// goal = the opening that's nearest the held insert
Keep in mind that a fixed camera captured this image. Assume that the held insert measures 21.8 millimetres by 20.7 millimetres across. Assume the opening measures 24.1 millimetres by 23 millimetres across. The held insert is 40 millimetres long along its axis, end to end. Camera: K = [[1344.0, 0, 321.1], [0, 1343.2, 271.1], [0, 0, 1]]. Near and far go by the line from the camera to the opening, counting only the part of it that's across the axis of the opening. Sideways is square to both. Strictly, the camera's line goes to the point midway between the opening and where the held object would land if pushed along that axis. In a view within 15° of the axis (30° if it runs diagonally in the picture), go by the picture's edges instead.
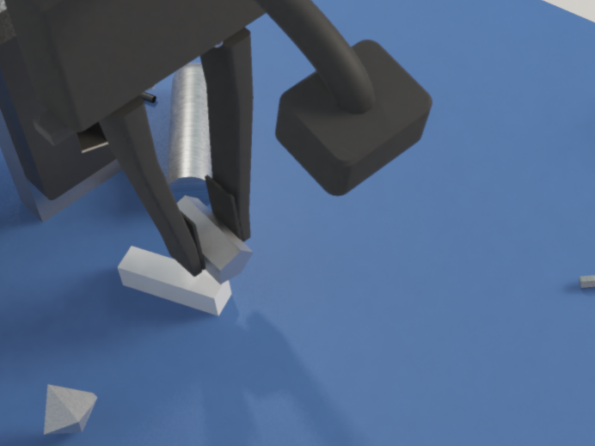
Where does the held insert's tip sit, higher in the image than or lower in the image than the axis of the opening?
Lower

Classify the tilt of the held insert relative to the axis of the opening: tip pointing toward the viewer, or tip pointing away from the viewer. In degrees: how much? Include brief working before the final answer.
Tip at (179, 212)
30 mm back along its center line: (221, 253)
If it were straight, that would be at (219, 246)
The difference has a component of 7.2 px away from the viewer
At about 1.19 px/mm, that's 7.2 / 1.19 = 6.1 mm
Its back end leans asin(6.1 / 30) = 12° that way, so its tip points toward the viewer
Answer: Toward, 12 degrees

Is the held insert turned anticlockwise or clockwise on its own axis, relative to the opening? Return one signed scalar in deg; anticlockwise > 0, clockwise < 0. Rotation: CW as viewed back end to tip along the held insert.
0

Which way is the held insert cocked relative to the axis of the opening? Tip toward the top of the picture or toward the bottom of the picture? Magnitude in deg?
Up, 3 degrees

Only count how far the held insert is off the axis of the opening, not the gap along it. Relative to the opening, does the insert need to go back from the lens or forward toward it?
Forward toward the lens, 9.7 mm.

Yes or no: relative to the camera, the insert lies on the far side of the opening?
Yes

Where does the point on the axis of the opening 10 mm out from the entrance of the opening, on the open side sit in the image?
(108, 140)

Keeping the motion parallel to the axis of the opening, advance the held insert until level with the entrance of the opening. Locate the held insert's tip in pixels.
(102, 143)

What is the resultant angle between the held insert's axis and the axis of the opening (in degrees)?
12 degrees
